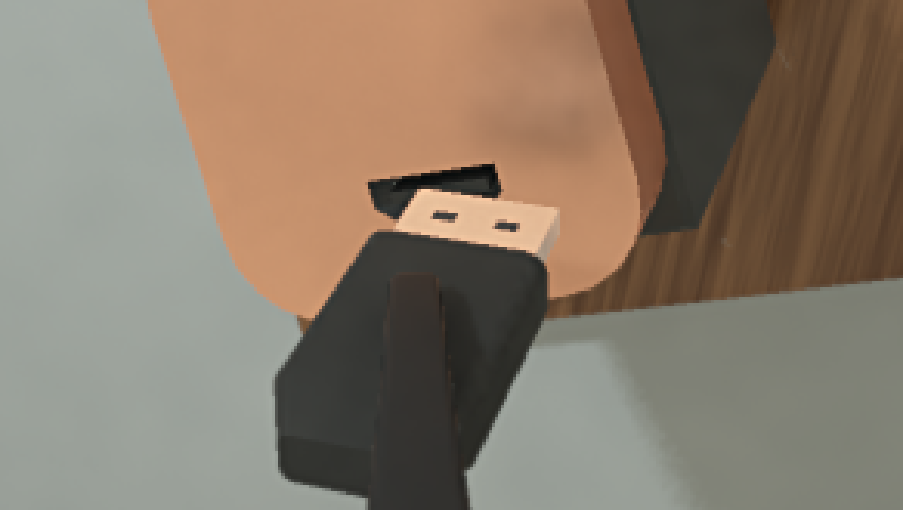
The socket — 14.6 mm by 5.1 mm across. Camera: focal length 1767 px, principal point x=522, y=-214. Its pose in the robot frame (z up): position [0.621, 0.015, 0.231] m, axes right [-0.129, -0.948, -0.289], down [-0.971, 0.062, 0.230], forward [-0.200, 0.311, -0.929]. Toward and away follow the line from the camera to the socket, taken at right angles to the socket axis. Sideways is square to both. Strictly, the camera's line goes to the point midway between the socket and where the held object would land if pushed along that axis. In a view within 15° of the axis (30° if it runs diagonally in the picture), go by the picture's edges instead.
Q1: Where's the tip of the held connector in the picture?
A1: x=490, y=216
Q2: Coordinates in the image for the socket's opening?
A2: x=436, y=194
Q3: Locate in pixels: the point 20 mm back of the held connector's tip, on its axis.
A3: x=417, y=344
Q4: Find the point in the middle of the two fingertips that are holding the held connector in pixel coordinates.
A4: x=415, y=341
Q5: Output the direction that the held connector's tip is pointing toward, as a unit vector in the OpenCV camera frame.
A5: [0.30, -0.33, 0.89]
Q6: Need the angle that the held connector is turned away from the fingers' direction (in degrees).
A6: 22°
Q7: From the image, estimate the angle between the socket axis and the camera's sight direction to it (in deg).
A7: 33°
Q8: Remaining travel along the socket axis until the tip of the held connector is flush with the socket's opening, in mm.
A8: 9 mm
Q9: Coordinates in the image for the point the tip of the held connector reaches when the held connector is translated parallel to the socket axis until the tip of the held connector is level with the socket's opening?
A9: x=519, y=174
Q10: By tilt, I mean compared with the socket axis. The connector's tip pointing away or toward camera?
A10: toward
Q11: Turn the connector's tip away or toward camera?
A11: away
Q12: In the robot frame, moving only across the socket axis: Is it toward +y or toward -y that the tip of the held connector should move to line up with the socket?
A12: +y
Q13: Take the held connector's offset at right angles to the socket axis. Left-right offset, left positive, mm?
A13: -6 mm
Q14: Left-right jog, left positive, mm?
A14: 6 mm
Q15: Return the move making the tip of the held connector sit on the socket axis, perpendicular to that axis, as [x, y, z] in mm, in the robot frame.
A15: [-2.3, 9.3, 0.0]
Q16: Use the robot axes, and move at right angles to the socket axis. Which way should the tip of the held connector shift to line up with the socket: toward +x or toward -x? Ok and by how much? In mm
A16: -x, 2 mm
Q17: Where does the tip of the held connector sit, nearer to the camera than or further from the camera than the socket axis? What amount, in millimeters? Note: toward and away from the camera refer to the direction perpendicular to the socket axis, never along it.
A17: nearer, 8 mm
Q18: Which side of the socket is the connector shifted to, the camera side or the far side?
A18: The camera side, 8 mm.
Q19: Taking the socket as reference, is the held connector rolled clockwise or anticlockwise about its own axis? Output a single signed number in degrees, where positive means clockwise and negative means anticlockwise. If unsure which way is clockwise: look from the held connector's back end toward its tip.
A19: 17
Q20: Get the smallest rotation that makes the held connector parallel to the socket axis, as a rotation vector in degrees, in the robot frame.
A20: [2, 6, 0]
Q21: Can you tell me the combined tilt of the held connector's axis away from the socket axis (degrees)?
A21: 6°
